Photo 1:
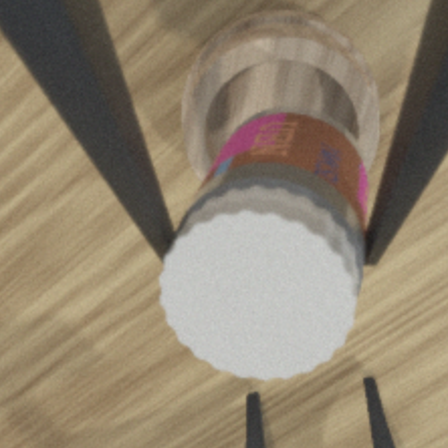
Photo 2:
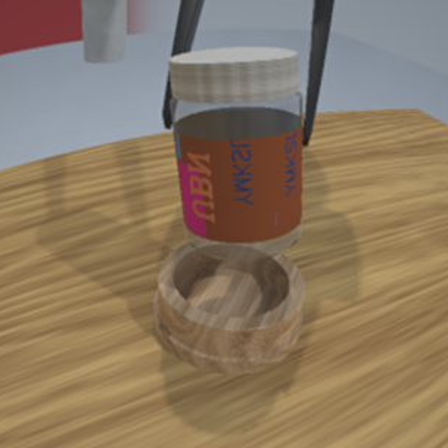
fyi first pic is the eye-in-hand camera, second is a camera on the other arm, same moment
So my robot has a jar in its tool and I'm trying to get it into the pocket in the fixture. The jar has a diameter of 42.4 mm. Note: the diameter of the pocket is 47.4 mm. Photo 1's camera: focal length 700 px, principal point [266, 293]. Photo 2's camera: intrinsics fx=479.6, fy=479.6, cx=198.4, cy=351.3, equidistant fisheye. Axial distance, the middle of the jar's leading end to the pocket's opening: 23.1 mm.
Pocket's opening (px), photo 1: [281, 137]
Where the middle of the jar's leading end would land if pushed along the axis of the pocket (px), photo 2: [237, 282]
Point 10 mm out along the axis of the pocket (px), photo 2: [234, 257]
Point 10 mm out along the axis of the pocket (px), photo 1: [282, 150]
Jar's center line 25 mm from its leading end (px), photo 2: [240, 171]
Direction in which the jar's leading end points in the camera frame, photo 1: [0.14, -0.52, 0.84]
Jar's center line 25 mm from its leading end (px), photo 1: [281, 215]
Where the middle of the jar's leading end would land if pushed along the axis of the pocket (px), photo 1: [290, 145]
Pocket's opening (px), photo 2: [231, 277]
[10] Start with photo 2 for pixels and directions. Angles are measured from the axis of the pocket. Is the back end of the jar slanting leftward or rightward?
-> It slants leftward.
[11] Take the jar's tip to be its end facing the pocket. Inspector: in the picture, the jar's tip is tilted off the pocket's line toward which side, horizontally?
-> Right
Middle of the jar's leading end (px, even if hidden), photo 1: [292, 178]
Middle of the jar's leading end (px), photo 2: [243, 234]
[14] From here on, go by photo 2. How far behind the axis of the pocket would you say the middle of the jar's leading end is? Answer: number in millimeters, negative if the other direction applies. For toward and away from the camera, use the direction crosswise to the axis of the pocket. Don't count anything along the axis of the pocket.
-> -2.8
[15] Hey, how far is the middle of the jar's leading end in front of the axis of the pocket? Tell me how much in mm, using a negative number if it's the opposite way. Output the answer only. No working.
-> 2.8
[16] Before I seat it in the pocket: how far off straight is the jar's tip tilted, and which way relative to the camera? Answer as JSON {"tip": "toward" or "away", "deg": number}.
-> {"tip": "toward", "deg": 4}
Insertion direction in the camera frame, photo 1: [0.00, -0.58, 0.82]
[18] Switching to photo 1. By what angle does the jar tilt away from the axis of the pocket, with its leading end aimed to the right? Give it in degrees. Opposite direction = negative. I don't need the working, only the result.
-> 8
